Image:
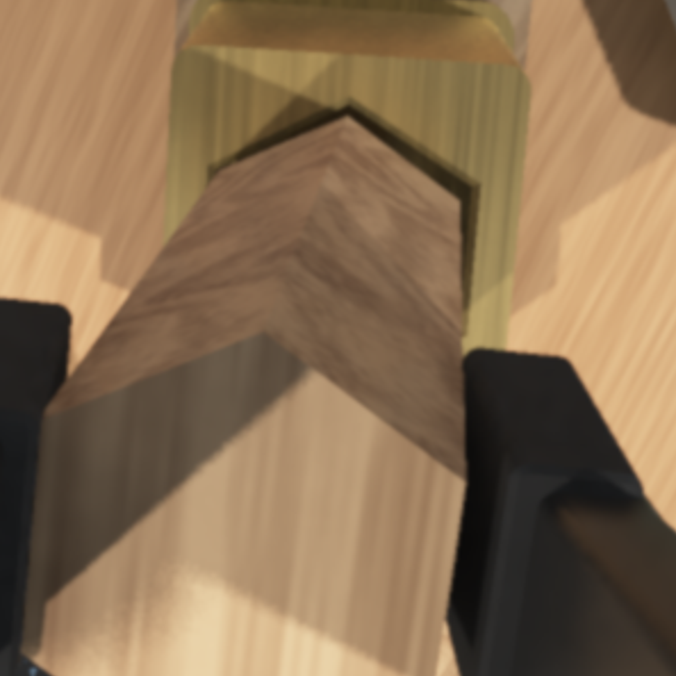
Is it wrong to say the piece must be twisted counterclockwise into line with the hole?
No

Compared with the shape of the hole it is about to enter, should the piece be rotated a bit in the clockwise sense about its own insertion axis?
No

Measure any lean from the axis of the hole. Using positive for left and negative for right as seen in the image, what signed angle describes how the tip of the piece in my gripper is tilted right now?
-3°

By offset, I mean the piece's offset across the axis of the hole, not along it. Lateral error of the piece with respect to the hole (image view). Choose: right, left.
Left

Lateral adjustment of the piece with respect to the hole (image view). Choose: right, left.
Right

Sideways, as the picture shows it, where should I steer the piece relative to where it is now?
Further right
